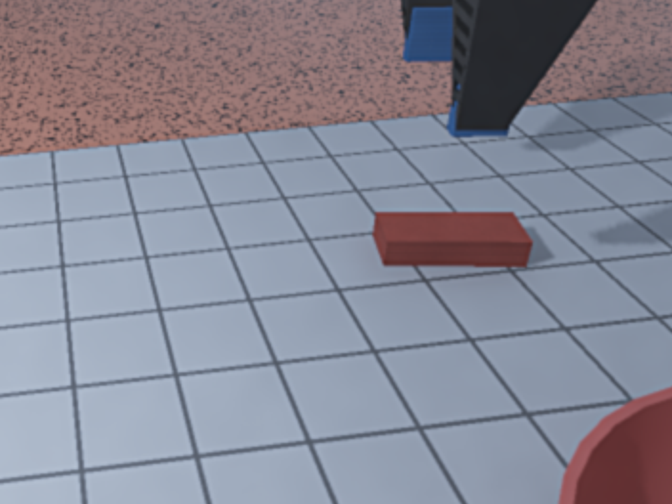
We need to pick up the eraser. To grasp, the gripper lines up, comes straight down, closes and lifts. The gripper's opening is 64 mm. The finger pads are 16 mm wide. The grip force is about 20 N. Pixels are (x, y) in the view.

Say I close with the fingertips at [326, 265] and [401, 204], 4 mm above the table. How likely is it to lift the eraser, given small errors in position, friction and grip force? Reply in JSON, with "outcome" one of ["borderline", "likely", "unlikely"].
{"outcome": "unlikely"}
